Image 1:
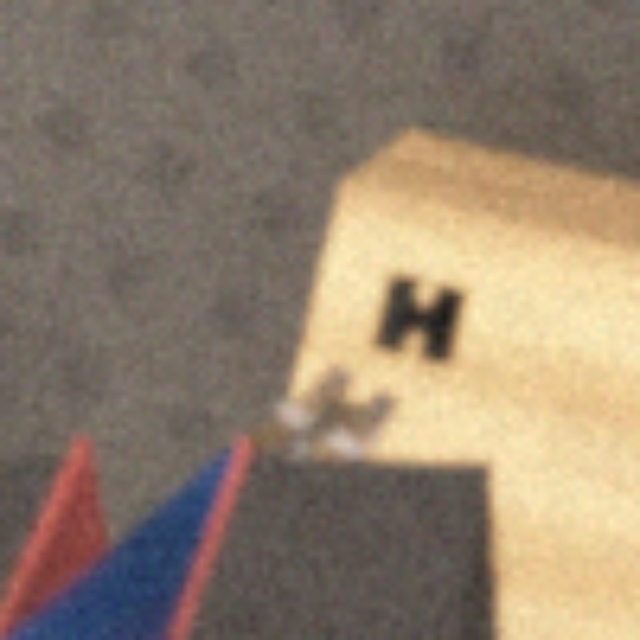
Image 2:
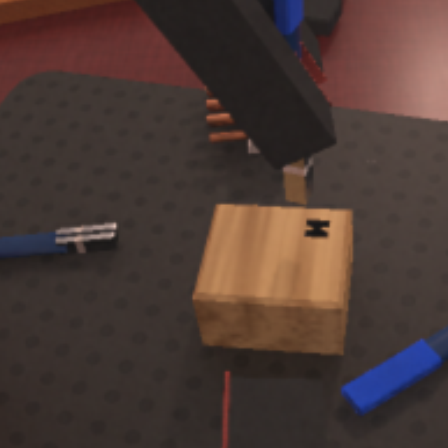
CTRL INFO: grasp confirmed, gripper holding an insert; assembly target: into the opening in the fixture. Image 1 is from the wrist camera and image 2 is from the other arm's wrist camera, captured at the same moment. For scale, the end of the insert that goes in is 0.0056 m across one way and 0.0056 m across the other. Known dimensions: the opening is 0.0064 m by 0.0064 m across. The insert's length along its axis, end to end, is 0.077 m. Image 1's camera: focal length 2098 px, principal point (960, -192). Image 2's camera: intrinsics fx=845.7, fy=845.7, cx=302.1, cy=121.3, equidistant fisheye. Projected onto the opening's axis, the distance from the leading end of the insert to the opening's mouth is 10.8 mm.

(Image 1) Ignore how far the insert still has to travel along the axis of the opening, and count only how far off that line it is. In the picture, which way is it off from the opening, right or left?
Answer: left

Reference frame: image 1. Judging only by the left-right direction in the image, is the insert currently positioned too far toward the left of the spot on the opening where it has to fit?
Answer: Yes

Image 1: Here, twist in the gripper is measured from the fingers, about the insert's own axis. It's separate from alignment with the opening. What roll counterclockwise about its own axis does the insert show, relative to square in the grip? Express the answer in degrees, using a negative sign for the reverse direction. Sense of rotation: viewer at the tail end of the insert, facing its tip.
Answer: -27

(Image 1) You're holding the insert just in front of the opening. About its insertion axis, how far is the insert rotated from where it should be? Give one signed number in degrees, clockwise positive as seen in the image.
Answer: +15°

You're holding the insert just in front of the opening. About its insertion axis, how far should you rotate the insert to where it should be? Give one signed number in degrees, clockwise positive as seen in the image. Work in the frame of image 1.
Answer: -15°

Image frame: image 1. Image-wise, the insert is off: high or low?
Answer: Low

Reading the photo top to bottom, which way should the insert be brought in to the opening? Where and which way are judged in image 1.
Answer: Toward the top

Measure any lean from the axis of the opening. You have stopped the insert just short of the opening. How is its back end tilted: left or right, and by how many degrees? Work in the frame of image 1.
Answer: Left, 3°

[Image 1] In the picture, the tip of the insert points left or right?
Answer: right
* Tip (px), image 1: (352, 413)
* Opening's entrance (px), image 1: (419, 319)
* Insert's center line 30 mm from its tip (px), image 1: (182, 575)
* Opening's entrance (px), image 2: (317, 228)
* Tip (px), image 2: (299, 196)
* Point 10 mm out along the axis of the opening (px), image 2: (315, 202)
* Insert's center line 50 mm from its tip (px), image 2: (289, 29)
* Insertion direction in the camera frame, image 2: [0.05, 0.76, 0.65]
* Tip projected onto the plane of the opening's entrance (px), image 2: (302, 224)
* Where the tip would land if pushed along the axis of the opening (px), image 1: (389, 367)

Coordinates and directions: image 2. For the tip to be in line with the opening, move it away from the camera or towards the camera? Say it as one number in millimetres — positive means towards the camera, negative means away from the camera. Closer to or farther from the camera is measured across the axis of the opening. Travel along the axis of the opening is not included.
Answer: 2
